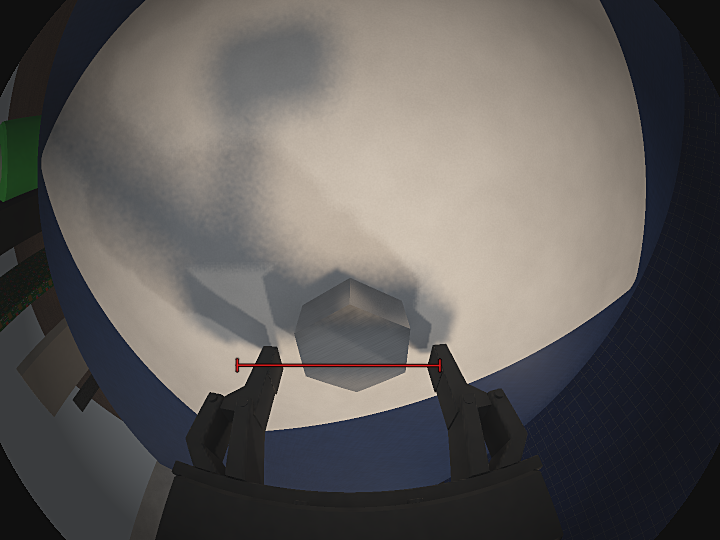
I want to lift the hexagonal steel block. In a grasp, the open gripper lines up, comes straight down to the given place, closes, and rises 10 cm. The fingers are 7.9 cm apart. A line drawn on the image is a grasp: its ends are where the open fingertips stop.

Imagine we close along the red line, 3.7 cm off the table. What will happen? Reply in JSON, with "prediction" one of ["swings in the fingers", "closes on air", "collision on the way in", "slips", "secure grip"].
{"prediction": "closes on air"}
